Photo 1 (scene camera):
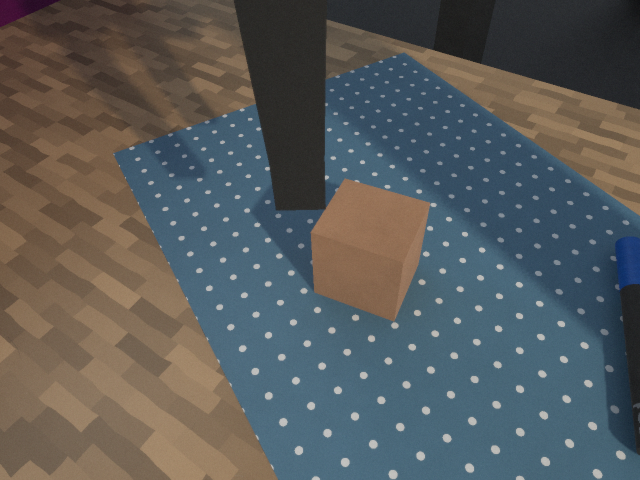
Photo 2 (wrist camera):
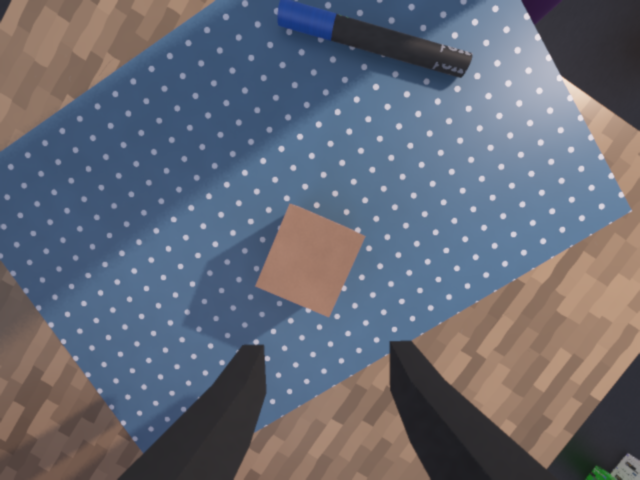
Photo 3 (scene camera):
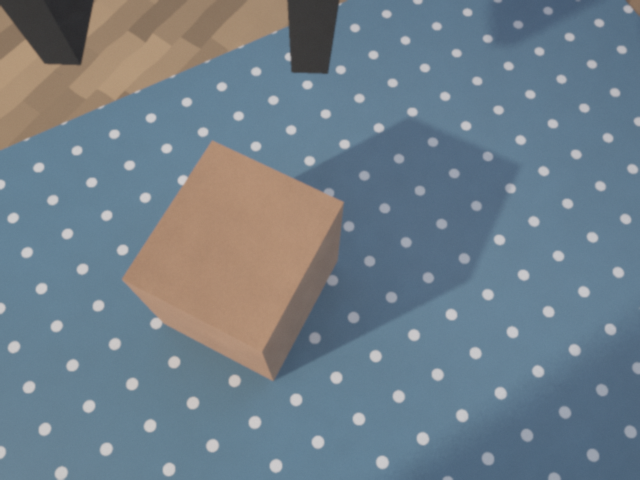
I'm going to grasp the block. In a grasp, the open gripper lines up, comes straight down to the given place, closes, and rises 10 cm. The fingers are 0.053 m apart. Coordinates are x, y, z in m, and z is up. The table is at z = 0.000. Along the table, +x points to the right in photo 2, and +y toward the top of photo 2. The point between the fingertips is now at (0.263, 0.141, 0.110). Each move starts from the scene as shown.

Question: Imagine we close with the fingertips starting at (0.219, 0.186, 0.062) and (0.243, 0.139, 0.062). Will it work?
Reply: No

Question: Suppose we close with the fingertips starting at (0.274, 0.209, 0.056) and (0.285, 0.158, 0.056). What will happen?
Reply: It slips out as the fingers close.

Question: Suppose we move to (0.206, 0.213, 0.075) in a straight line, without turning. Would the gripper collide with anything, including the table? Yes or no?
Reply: No

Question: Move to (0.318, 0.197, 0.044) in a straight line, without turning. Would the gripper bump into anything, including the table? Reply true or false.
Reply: true

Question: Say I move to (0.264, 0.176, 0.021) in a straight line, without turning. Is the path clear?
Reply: No.
